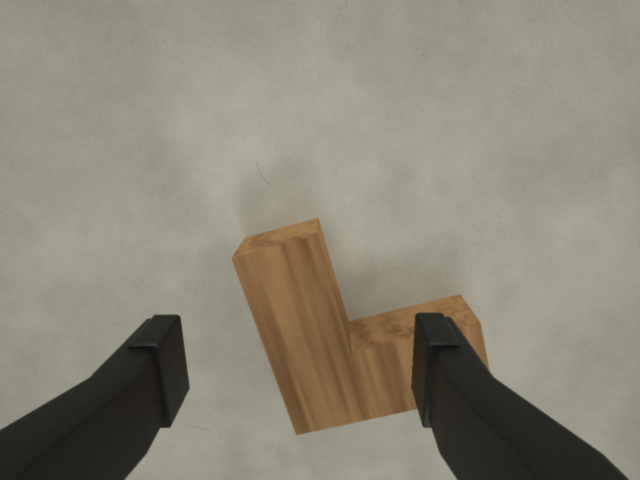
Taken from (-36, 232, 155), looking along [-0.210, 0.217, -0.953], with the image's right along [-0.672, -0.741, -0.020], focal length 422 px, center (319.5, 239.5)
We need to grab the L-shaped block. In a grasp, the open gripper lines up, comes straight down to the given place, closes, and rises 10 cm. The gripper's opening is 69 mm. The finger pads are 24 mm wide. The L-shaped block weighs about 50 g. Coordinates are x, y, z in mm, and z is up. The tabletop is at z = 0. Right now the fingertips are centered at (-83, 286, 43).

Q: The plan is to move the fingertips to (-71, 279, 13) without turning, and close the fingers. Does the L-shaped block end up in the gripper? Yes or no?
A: Yes
